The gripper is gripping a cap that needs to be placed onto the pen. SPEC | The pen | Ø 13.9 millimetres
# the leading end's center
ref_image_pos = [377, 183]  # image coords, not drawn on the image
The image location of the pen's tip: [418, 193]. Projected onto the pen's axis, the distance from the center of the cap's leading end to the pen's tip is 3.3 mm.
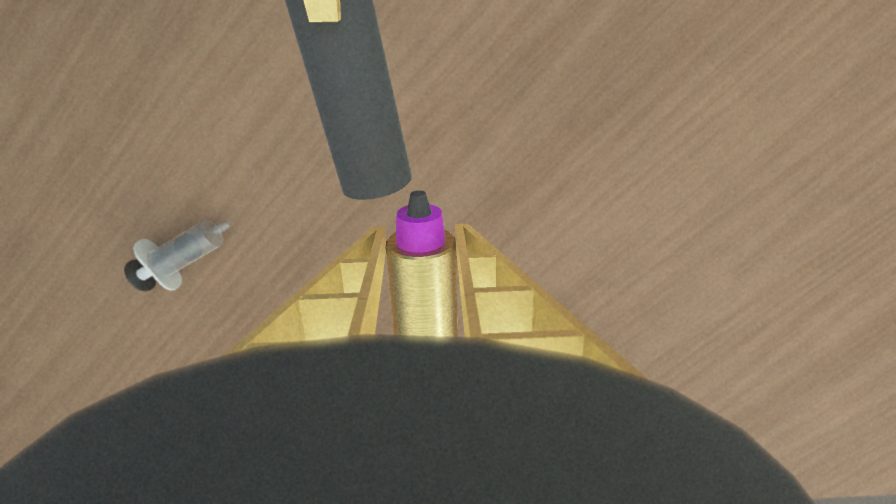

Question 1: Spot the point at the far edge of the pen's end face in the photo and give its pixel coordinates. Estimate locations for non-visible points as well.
[417, 190]
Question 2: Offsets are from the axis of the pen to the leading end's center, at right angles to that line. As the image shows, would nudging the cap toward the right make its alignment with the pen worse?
No
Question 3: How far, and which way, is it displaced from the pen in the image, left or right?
11 mm left
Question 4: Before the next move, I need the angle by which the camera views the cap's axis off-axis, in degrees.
68°
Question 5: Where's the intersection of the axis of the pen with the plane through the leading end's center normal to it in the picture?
[417, 181]
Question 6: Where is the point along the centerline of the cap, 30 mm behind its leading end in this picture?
[347, 68]
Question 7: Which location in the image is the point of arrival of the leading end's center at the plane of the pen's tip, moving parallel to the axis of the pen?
[378, 195]
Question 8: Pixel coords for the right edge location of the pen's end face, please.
[425, 192]
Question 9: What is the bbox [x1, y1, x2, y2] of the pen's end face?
[410, 190, 425, 196]
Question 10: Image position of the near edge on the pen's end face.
[418, 196]
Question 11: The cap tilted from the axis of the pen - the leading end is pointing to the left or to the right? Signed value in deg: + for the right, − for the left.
8
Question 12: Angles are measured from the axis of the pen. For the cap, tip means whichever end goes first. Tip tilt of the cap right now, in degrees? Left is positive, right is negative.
-8°
